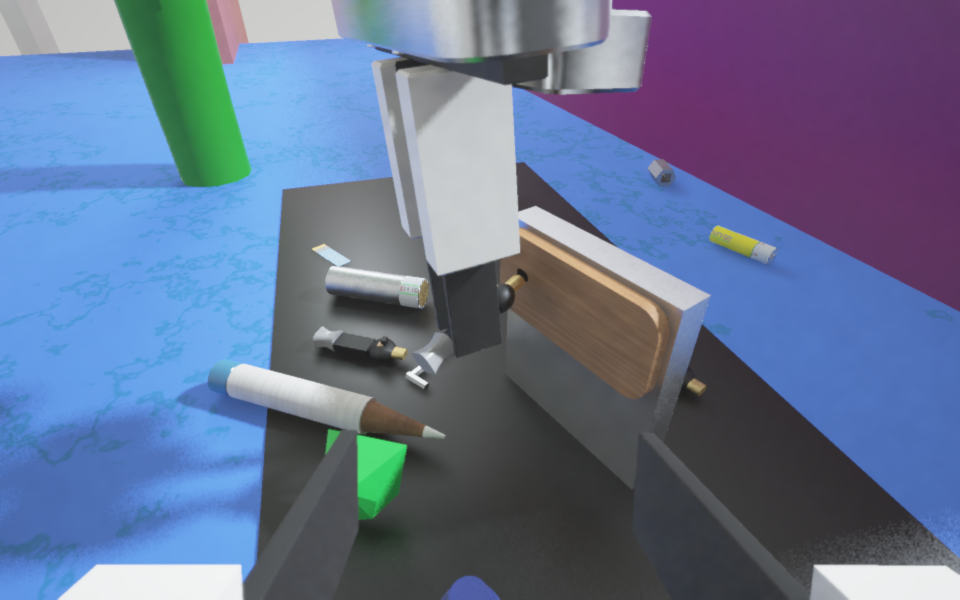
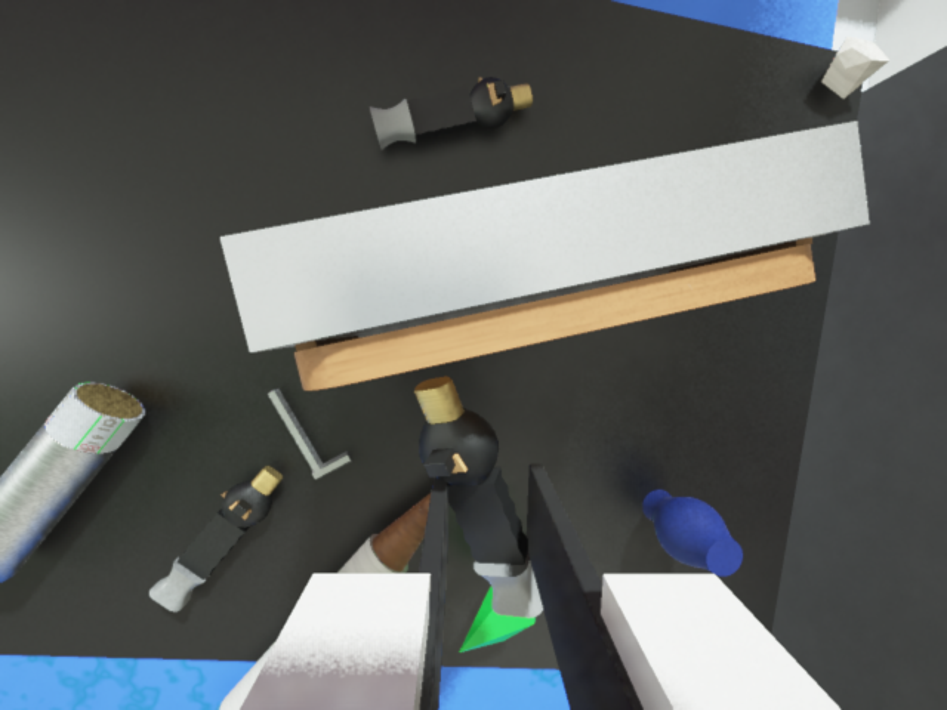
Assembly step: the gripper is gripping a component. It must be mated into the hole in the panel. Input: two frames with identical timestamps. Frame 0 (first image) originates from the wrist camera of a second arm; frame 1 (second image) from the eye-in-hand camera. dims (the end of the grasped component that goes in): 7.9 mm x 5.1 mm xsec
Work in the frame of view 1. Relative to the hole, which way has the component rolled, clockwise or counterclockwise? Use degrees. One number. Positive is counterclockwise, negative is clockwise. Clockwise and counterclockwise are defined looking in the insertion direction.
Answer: 29

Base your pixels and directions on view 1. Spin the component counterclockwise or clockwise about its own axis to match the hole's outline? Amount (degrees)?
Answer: clockwise, 29°

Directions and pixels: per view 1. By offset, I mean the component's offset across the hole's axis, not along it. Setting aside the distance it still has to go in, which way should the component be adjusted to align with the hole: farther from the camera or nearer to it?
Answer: Farther

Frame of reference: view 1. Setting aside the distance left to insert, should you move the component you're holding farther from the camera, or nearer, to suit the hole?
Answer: Farther

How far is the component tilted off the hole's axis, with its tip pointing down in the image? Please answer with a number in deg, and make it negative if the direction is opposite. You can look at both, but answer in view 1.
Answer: -16

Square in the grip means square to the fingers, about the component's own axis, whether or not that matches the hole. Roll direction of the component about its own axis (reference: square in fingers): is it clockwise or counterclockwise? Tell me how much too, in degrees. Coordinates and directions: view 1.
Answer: counterclockwise, 21°
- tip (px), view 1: [519, 279]
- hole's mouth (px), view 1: [522, 275]
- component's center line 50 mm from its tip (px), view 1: [438, 350]
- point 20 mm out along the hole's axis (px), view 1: [487, 289]
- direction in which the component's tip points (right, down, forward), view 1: [0.69, -0.59, 0.42]
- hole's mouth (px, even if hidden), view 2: [407, 361]
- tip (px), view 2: [432, 383]
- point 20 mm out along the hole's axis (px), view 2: [430, 460]
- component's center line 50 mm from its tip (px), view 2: [509, 569]
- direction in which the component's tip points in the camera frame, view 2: [-0.32, -0.89, -0.33]
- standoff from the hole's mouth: 5.1 mm
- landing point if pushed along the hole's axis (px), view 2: [426, 358]
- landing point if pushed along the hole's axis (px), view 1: [527, 276]
